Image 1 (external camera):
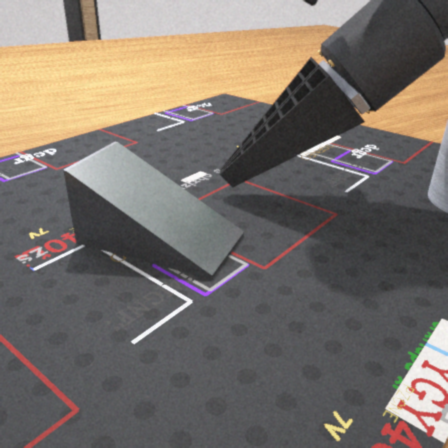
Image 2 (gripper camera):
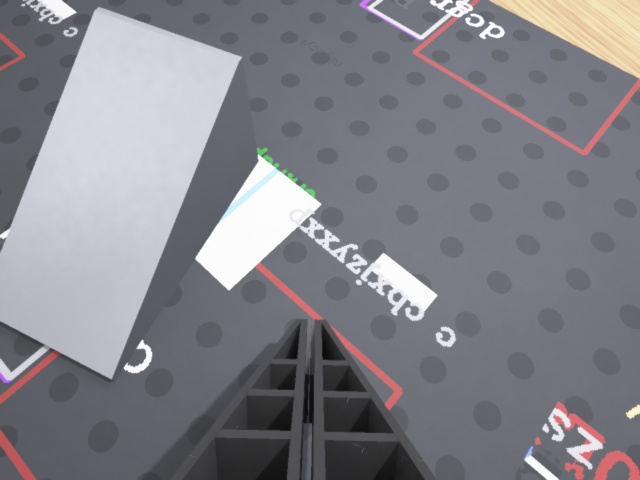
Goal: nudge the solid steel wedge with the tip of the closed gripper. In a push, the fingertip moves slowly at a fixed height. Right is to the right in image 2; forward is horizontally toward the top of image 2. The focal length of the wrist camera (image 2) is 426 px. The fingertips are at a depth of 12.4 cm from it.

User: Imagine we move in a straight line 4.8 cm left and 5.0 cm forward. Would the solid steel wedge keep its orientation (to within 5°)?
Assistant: Yes
